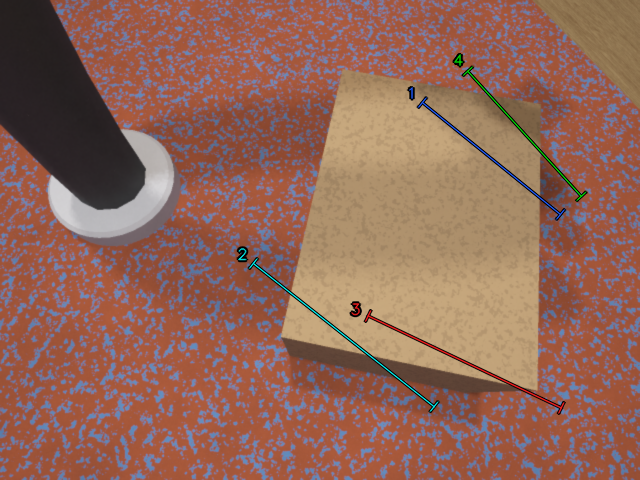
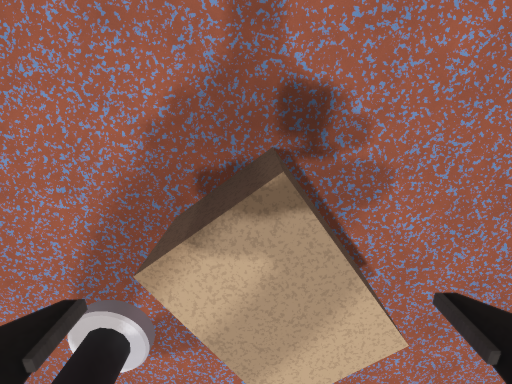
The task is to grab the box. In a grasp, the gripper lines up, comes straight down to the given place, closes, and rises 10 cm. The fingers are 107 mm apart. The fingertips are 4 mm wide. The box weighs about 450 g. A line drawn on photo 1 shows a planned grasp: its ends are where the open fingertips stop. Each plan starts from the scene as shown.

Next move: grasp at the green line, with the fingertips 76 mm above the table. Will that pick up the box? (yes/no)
no

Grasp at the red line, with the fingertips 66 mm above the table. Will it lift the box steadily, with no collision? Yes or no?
No
